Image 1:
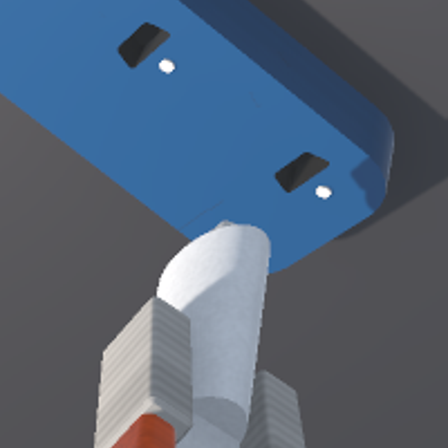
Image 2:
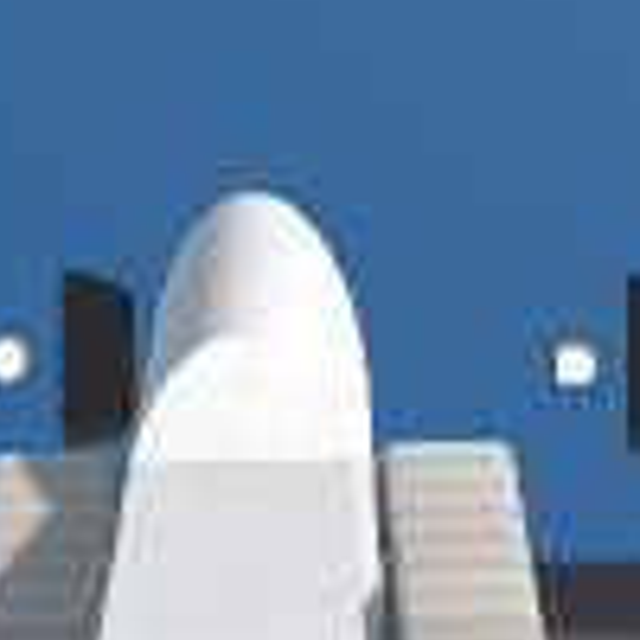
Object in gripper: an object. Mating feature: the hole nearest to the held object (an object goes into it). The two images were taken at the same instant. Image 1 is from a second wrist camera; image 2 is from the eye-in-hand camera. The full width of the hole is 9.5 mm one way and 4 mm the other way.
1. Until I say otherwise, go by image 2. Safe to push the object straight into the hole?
Not yet. Tilt the object's rear end 2.8 deg right and 5.6 deg up in the image, pivoting on its tip. Twist it 2.3 deg clockwise, as seen from its rear end. Shift the object 8 mm left and 2 mm down in the image. Then slide it straight in.
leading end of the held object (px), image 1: (218, 239)
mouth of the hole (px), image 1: (299, 171)
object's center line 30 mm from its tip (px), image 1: (183, 429)
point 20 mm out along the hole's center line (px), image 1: (273, 273)
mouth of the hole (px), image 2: (96, 360)
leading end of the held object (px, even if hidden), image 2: (261, 379)
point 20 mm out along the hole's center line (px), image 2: (90, 426)
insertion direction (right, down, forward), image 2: [0.02, 0.11, 0.99]
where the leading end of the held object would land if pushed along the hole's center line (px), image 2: (248, 320)
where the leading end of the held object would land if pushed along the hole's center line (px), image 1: (248, 144)
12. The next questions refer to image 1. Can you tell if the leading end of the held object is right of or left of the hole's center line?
left
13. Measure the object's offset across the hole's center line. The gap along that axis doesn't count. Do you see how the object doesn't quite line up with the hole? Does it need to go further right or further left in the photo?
It needs to go further right.
